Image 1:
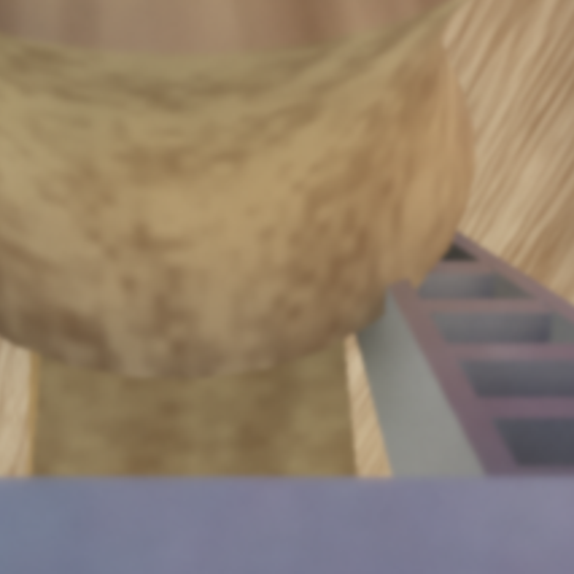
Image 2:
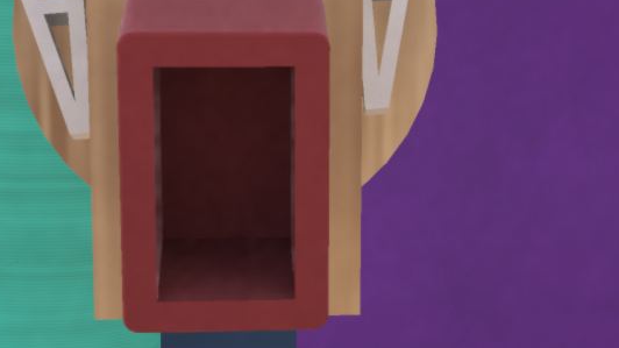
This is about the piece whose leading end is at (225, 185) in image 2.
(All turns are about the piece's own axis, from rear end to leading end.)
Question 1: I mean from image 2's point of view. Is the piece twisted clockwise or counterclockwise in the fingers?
clockwise
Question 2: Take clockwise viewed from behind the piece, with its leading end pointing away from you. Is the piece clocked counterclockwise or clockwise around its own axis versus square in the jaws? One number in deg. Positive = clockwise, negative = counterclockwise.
-5
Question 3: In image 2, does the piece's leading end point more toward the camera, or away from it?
toward
